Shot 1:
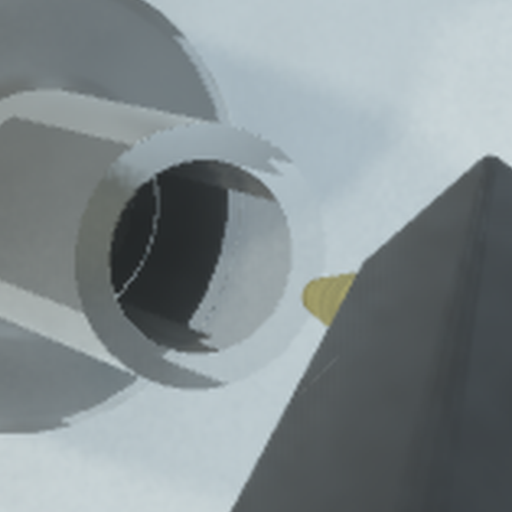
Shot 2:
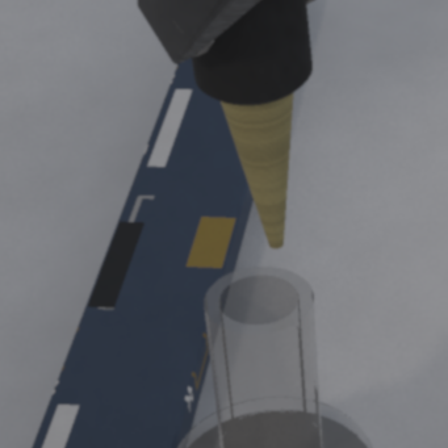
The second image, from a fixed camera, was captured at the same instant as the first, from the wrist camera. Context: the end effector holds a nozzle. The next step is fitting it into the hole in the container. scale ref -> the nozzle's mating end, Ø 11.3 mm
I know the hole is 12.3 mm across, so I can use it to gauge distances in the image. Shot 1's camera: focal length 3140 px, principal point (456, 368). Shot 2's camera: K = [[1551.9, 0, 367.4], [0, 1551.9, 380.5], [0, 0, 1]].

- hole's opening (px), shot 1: (202, 257)
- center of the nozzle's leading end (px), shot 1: (318, 296)
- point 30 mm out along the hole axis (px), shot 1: (405, 321)
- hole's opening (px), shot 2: (259, 299)
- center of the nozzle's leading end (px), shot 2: (276, 244)
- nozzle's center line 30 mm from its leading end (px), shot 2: (254, 73)
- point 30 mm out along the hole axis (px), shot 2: (244, 131)
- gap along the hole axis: 0.007 m
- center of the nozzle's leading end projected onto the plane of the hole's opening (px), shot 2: (279, 282)
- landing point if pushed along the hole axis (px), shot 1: (273, 282)
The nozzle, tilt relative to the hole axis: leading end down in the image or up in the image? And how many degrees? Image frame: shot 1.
down, 1°
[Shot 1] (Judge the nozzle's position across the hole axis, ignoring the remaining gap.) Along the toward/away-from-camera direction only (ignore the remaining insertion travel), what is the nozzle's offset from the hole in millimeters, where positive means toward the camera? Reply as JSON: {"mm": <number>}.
{"mm": -5}
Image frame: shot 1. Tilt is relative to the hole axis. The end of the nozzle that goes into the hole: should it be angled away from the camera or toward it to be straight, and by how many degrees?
Toward the camera, 3°
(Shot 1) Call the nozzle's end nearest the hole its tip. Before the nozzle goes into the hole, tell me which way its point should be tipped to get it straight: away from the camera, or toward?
Toward
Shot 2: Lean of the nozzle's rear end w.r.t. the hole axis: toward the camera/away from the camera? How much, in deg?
toward, 2°
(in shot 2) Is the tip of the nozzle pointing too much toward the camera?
No
